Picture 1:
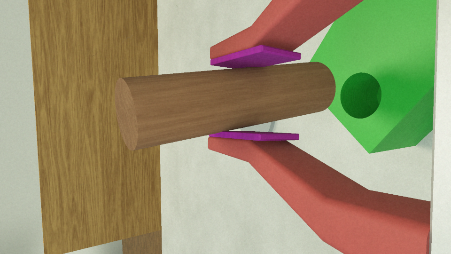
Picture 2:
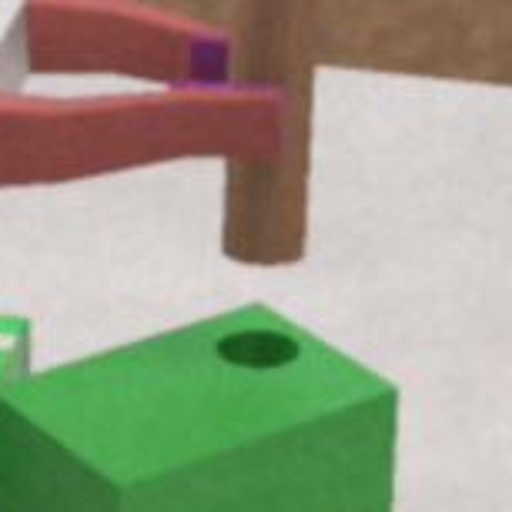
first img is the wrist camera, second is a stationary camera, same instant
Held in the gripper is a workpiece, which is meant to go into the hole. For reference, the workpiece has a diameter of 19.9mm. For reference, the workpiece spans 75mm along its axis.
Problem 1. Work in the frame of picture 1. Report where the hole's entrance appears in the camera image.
(359, 95)
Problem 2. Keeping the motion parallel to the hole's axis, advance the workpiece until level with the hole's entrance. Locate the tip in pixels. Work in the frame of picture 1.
(357, 87)
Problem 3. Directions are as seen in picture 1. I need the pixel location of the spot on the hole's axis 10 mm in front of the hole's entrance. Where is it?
(345, 95)
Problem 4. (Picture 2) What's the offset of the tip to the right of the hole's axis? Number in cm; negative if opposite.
0.05
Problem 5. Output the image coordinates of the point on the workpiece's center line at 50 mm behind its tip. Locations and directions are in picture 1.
(205, 103)
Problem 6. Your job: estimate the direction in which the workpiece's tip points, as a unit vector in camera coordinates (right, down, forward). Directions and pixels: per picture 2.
[-0.03, 0.94, 0.35]
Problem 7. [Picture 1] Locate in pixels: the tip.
(314, 87)
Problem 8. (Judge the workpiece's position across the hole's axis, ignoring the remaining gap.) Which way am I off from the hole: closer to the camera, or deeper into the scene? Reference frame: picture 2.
Closer to the camera.
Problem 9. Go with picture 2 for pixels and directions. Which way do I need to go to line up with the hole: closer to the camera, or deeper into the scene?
Deeper into the scene.
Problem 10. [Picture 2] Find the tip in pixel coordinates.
(263, 252)
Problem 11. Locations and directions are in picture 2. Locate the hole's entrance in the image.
(258, 348)
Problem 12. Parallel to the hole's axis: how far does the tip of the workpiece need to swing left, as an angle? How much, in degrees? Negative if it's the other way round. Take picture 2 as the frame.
-1
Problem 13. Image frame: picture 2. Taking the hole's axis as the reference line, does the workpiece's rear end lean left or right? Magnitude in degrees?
Right, 1 degree
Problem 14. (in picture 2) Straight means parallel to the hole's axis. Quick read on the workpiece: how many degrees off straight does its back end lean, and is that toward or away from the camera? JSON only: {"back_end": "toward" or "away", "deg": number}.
{"back_end": "away", "deg": 6}
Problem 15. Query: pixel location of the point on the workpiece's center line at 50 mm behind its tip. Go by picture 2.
(273, 44)
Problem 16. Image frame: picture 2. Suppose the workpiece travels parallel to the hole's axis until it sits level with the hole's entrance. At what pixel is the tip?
(260, 356)
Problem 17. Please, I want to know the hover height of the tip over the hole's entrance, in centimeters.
2.73 cm
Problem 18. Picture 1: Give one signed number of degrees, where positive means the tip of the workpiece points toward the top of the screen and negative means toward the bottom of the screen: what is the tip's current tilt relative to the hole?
6
